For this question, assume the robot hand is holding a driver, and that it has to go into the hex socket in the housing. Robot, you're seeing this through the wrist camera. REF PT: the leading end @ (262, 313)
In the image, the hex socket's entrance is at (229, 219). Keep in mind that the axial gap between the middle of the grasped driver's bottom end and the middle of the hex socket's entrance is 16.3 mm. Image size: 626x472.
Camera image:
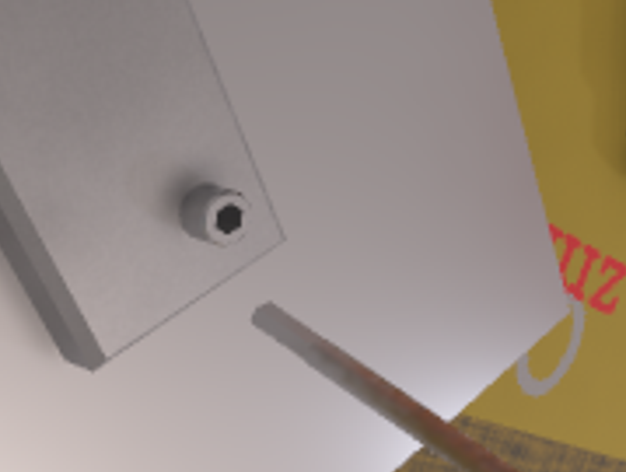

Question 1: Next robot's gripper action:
Tilt the driver's rear end 13° toward the top of the picture and 8° toward the viewer, pivoting on its leading end. Roll it 10° anticlockwise, as seen from its rear end. Move the driver 10 mm toward the top of the picture and 4 mm away from the viewer. Then guide it straight in.
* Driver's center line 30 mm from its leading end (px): (433, 432)
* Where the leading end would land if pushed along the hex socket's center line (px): (176, 283)
